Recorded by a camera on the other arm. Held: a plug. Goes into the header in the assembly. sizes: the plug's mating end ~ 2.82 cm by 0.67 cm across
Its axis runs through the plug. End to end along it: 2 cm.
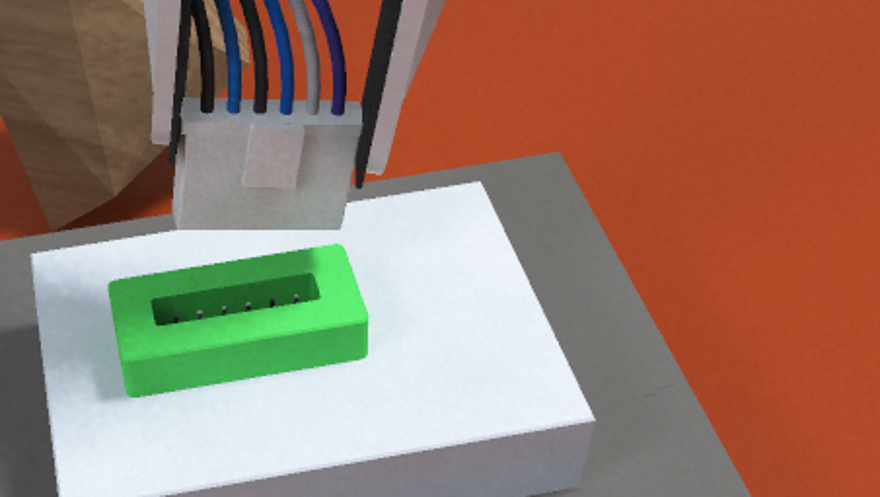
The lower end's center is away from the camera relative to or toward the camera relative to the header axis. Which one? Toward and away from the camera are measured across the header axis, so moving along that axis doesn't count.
Away
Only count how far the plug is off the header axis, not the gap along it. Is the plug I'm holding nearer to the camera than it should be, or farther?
It's farther than it should be.
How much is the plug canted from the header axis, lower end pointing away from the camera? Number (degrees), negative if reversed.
-4
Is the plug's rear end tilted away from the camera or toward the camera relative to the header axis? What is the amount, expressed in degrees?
Away, 4 deg
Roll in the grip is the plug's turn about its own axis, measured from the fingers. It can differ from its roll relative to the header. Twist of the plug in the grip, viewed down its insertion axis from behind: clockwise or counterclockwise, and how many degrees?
Counterclockwise 13°
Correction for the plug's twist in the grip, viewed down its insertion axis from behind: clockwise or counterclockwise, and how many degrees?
Clockwise 13°
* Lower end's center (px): (256, 219)
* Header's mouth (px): (235, 299)
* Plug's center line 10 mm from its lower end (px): (264, 166)
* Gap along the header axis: 10 mm
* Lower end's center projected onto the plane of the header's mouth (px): (259, 264)
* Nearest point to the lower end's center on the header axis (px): (231, 254)
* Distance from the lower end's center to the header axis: 10 mm
